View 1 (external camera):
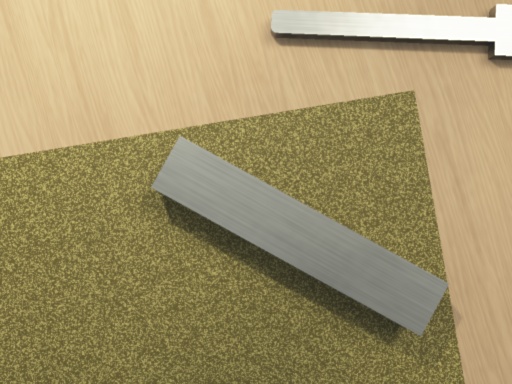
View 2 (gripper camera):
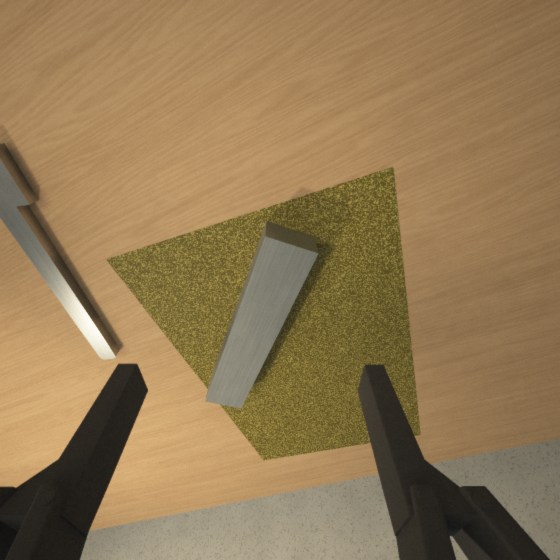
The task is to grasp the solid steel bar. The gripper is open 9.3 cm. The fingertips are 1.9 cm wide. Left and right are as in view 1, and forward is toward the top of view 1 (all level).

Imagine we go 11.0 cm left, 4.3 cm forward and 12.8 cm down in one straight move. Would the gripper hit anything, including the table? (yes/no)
no
